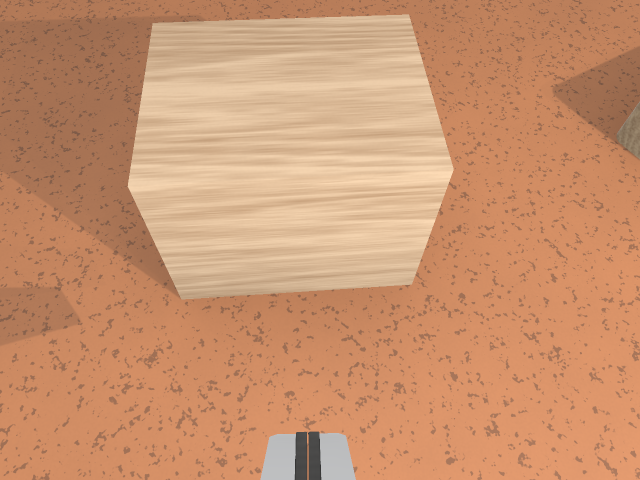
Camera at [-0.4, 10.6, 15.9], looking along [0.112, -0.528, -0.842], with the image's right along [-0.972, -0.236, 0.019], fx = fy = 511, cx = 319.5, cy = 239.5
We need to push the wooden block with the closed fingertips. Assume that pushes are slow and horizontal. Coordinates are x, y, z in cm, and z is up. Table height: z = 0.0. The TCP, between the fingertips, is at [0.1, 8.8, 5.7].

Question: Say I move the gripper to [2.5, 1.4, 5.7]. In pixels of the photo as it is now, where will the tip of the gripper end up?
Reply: [290, 139]

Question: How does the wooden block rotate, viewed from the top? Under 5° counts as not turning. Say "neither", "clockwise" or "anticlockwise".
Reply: neither

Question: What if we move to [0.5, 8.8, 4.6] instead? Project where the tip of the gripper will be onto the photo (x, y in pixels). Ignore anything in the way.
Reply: [291, 454]
